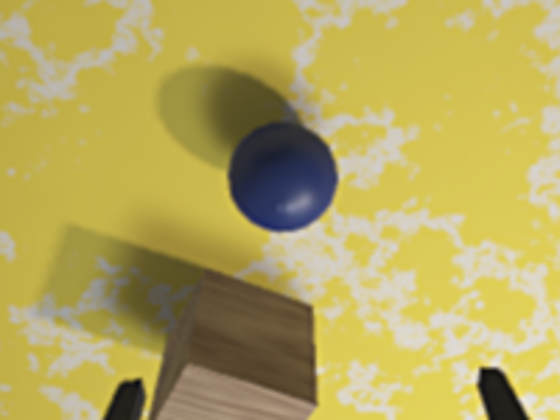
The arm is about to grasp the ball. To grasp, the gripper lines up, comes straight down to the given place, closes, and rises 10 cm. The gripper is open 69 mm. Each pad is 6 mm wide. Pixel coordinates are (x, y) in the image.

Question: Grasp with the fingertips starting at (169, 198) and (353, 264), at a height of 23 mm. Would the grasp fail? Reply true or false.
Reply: true
